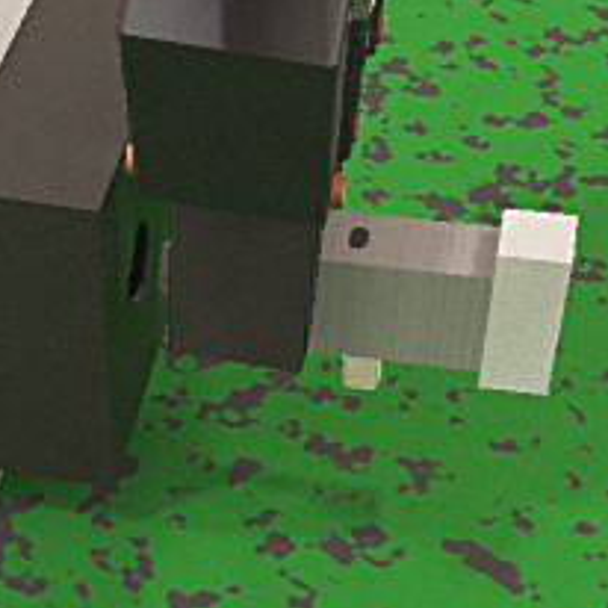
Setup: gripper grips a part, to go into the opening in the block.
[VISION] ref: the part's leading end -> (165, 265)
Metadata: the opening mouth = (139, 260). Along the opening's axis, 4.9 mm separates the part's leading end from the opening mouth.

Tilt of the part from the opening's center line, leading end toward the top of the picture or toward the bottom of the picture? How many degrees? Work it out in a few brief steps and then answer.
Leading end at (165, 265)
50 mm back along its center line: (470, 298)
If it were straight, that would be at (468, 309)
The difference has a component of 10.9 px toward the top of the picture
At about 6.52 px/mm, that's 10.9 / 6.52 = 1.7 mm
Its rear end leans asin(1.7 / 50) = 2° that way, so its leading end points toward the bottom of the picture
Answer: down, 2°
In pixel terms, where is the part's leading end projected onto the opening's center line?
(168, 264)
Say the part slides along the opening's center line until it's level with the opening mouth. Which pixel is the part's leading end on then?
(136, 260)
